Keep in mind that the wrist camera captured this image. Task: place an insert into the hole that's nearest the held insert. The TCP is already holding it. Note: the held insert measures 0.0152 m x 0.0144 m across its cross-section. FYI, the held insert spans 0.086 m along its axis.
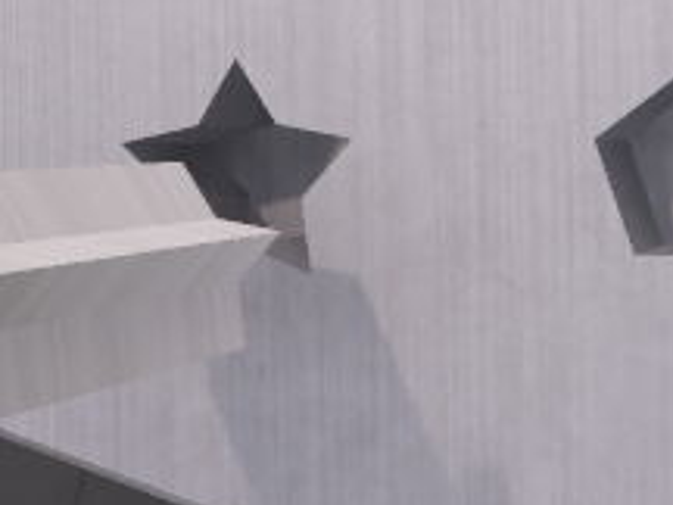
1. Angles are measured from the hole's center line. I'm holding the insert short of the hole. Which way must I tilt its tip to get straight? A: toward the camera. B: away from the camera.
B
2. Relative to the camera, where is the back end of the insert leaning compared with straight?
Away from the camera
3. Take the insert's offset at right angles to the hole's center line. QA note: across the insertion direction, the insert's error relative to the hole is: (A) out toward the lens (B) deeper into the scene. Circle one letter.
B
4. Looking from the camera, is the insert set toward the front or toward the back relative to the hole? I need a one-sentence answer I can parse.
It is set toward the back.
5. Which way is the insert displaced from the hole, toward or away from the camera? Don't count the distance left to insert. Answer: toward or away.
away
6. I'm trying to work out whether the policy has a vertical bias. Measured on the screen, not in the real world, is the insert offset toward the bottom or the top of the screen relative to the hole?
Bottom
